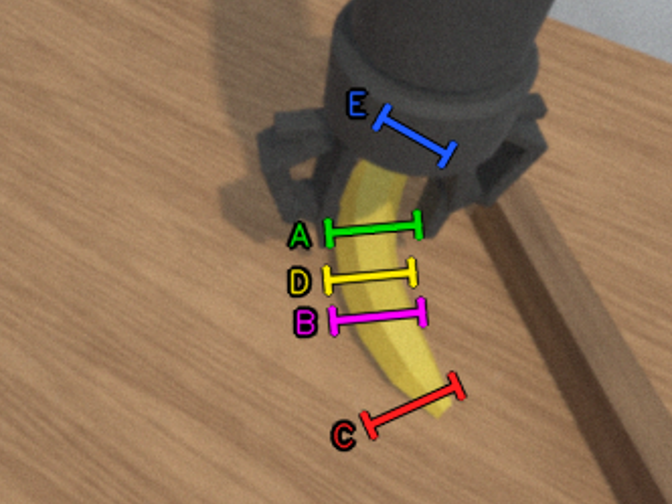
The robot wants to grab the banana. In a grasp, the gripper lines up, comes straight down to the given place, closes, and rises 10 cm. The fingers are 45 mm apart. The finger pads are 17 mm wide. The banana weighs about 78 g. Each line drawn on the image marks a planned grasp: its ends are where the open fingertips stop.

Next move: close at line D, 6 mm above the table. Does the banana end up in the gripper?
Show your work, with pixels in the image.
Open fingertips: [327, 280] and [412, 272]
Way in: clear.
The fingers overlap it by 21 mm from their tips.
Width at the pads: 31 mm
Once gripped, the pads press on it head-on.
Weight: about 78 g
Center of mass: [380, 249], 14 mm horizontally from the middle of where it's gripped
The pads can hold that.
Answer: Yes.
